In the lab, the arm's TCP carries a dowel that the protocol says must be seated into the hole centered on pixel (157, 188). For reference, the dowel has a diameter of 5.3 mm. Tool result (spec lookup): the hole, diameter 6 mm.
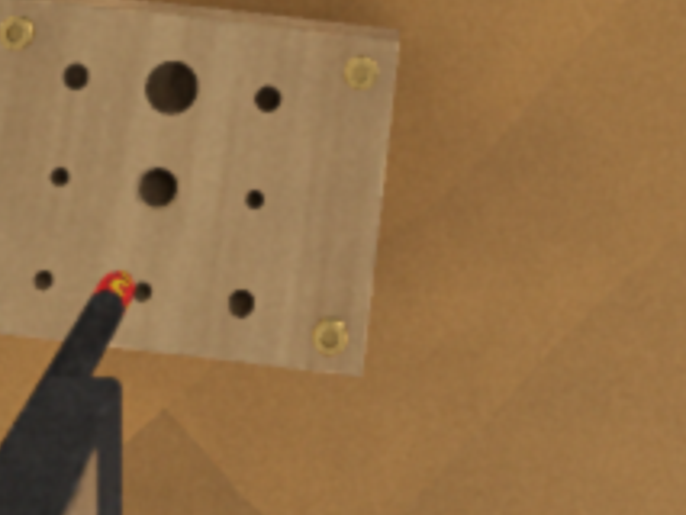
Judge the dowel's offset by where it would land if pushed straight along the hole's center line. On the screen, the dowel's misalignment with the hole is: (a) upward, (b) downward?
(b) downward
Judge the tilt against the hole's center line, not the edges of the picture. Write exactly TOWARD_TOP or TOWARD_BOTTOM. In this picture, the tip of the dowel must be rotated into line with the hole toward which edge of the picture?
TOWARD_BOTTOM
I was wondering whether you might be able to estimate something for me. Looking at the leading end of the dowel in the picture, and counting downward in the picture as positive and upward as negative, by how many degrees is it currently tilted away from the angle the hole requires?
-10.1°
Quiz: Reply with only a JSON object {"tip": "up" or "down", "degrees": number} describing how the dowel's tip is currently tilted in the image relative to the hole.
{"tip": "up", "degrees": 10.1}
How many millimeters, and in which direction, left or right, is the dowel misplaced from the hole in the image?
2.8 mm, left
